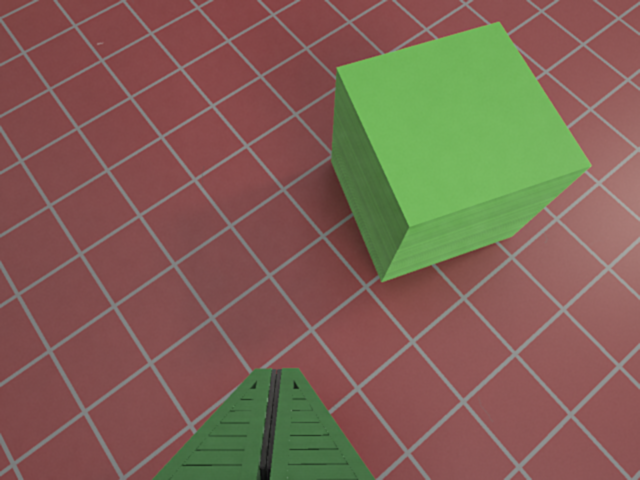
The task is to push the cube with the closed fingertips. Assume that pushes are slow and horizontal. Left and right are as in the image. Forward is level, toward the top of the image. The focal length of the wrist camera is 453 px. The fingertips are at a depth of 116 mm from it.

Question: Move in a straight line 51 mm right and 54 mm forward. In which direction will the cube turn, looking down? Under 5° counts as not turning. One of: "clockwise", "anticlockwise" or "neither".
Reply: anticlockwise
